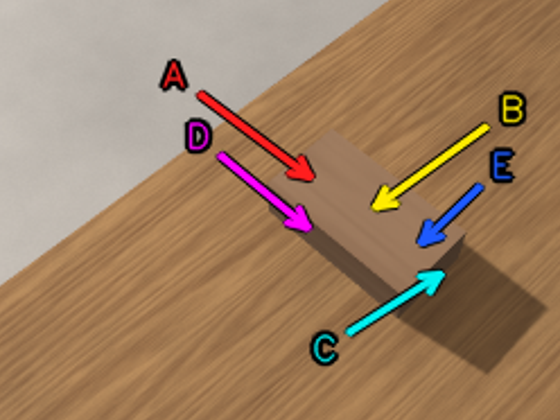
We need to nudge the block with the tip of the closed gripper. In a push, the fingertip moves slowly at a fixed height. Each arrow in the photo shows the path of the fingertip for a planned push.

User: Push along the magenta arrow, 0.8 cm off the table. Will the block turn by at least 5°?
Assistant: Yes
